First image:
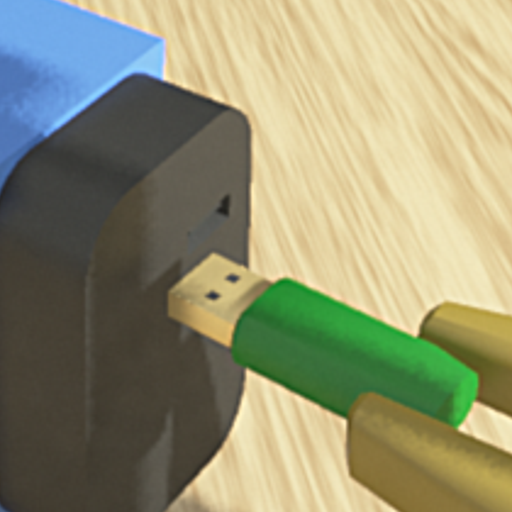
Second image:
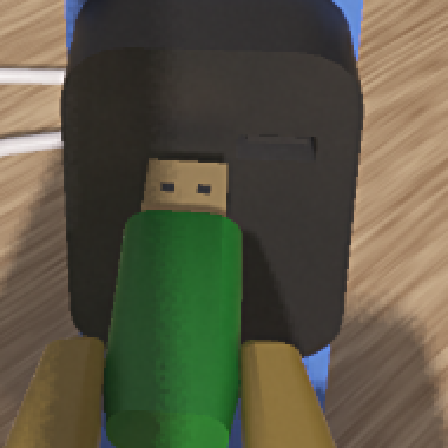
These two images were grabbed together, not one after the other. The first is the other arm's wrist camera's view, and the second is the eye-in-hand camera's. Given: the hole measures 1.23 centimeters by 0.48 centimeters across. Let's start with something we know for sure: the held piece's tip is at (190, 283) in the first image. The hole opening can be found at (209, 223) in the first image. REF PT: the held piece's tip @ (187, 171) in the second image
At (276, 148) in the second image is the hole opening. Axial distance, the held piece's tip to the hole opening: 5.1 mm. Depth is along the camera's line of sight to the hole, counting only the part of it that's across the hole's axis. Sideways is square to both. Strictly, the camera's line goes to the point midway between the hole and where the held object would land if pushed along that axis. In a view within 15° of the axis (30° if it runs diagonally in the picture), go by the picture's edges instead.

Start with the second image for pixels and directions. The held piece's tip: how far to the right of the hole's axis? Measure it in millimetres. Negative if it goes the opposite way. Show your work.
Tip at (187, 171), hole at (276, 148)
Gap along the axis ≈ 5.1 mm
Pushed straight in, it lands at (188, 148)
Its miss has a component of 88.2 px to the left
Scale that way ≈ 6.43 px/mm
Offset = 88.2 / 6.43 = 13.7 mm
Answer: -13.7
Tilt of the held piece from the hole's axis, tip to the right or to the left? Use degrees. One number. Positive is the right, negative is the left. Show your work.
Tip at (187, 171)
30 mm back along its center line: (174, 344)
If it were straight, that would be at (181, 344)
The difference has a component of 7.6 px to the left
At about 7.93 px/mm, that's 7.6 / 7.93 = 1.0 mm
Its back end leans asin(1.0 / 30) = 2° that way, so its tip points to the right
Answer: 2
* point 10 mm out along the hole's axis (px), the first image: (266, 248)
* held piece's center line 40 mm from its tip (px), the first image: (438, 406)
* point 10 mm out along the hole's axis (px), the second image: (280, 196)
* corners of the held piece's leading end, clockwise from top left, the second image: (148, 157), (227, 162), (227, 185), (148, 180)
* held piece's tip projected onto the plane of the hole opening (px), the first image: (161, 270)
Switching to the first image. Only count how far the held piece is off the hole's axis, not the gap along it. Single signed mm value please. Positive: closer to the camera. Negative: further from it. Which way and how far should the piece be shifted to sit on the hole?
-10.0
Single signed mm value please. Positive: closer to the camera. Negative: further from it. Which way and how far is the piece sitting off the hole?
10.0
